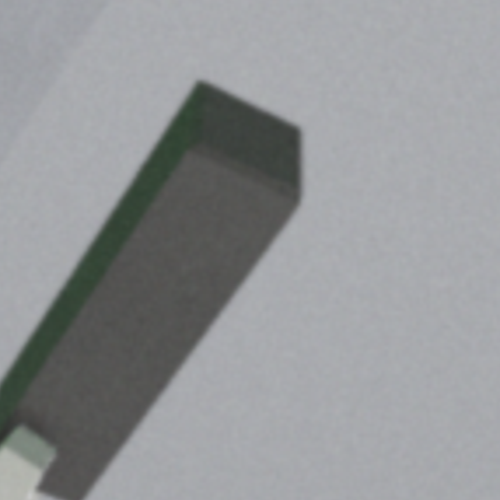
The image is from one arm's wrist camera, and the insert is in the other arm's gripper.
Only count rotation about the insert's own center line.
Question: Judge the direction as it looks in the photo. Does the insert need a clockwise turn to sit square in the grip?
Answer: Yes
